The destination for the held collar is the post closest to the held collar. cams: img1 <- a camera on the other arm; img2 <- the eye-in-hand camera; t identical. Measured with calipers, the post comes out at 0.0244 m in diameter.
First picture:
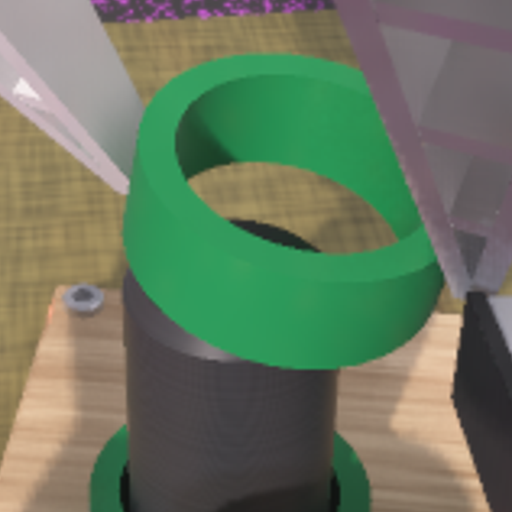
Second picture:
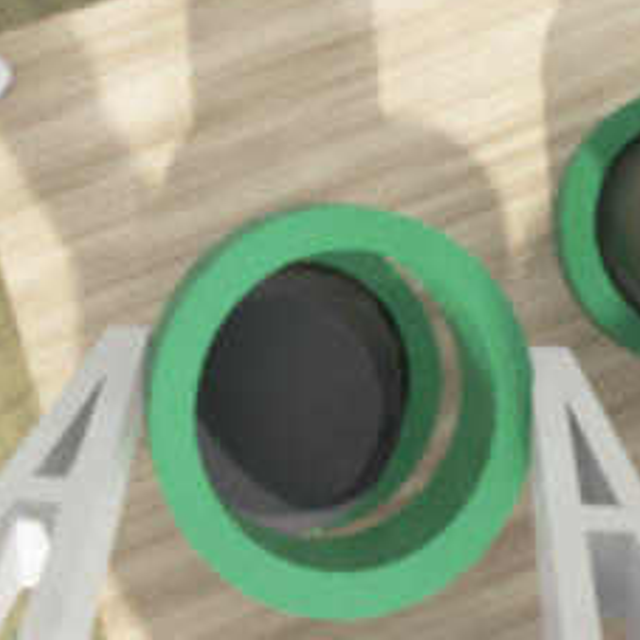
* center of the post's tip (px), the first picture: (233, 273)
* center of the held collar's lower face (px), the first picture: (281, 246)
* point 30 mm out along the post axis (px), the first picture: (238, 27)
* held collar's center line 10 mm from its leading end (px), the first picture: (301, 178)
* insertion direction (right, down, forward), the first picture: [0.04, 0.82, 0.57]
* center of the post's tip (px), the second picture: (277, 404)
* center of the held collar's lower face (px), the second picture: (323, 386)
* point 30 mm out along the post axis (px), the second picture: (251, 442)
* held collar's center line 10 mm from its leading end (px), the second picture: (342, 402)
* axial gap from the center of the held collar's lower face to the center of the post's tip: 4 mm
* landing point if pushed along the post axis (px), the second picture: (325, 383)
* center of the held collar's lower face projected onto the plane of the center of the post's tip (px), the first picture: (279, 274)
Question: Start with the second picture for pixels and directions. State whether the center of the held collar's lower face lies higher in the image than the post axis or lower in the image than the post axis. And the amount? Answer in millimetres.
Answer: higher, 2 mm
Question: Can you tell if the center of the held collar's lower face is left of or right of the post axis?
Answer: right
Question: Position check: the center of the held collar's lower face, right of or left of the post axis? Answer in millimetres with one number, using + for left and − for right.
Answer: -5
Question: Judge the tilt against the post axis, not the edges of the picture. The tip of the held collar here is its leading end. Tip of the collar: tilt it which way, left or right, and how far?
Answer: 12° to the right
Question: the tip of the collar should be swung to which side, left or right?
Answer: right
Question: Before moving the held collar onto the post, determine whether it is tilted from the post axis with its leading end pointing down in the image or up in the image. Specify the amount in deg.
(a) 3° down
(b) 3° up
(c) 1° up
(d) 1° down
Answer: b
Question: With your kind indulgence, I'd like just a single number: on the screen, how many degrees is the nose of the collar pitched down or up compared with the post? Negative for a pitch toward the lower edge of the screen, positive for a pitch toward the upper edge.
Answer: +3°
